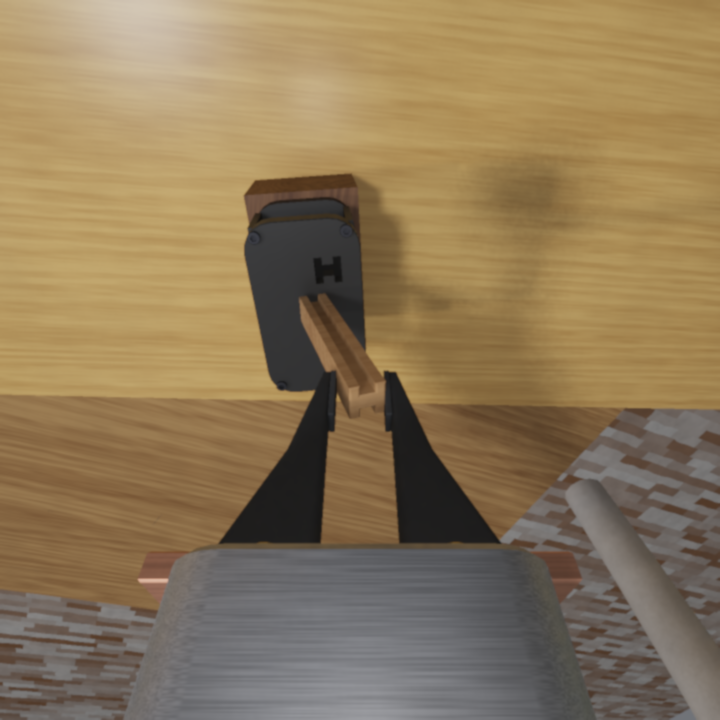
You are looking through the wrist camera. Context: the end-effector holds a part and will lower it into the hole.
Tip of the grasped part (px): (312, 306)
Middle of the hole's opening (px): (328, 270)
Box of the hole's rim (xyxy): [313, 256, 342, 283]
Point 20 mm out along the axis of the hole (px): (329, 288)
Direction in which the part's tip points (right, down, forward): [-0.32, -0.49, 0.81]
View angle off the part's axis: 26 deg
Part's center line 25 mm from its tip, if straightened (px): (312, 333)
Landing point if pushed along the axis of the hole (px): (312, 302)

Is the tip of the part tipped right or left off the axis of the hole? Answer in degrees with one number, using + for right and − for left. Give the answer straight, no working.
-14

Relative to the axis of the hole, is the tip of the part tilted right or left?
Left

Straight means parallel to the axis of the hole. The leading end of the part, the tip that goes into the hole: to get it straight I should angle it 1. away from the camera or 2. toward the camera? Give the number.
2

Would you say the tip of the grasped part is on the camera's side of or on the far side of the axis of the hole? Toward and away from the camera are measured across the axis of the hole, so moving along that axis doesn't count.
Far side

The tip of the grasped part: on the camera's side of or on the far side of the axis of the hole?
Far side

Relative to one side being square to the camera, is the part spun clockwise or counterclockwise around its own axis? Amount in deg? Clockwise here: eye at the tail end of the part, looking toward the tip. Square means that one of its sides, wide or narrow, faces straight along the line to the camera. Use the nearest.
24 deg clockwise

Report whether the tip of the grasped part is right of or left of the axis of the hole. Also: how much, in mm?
6.9 mm left

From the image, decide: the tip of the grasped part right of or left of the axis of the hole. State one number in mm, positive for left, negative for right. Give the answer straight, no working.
6.9
